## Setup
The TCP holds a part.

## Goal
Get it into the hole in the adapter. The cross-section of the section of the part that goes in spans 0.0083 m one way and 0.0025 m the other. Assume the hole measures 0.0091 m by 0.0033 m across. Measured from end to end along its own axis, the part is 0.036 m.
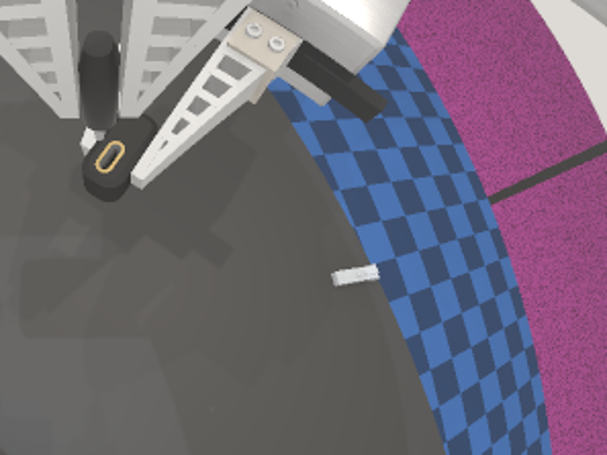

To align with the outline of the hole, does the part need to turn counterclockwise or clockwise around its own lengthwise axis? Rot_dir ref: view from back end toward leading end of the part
Clockwise

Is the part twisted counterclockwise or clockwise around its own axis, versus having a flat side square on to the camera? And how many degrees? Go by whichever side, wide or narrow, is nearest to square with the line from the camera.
Clockwise, 8°

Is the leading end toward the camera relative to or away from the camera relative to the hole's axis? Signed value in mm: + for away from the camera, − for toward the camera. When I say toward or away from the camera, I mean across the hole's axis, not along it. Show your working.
Leading end at (100, 126), hole at (110, 156)
Gap along the axis ≈ 14.3 mm
Pushed straight in, it lands at (100, 148)
Its miss has a component of 7.9 px away from the camera
Scale that way ≈ 3.14 px/mm
Offset = 7.9 / 3.14 = 2.5 mm
So: 2.5

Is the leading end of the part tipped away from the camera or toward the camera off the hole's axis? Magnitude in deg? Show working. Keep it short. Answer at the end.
If it were straight, the part would be seen about 27° from end-on
It's seen about 28° from end-on
Its back end leans 28 - 27 = 1° away from the camera, so its leading end points toward the camera
So: Toward, 1°

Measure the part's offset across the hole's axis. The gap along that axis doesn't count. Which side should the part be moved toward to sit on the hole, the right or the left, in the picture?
right

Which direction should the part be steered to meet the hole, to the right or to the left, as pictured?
It should be steered to the right.
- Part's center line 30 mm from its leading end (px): (99, 60)
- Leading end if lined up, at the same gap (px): (111, 135)
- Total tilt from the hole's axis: 1°
